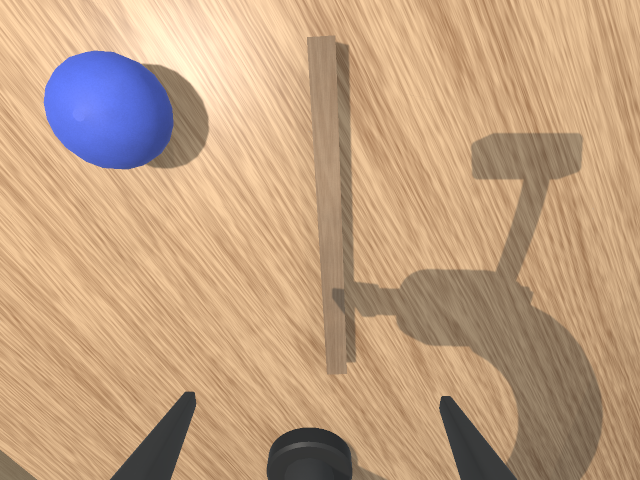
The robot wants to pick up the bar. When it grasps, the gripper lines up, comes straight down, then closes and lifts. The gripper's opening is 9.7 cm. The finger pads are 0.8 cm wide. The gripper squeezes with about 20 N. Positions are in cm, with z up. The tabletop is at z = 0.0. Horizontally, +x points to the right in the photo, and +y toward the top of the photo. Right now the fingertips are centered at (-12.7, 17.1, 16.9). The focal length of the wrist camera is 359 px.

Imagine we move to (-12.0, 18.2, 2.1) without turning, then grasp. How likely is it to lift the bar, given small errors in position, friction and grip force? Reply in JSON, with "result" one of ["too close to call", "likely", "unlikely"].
{"result": "too close to call"}
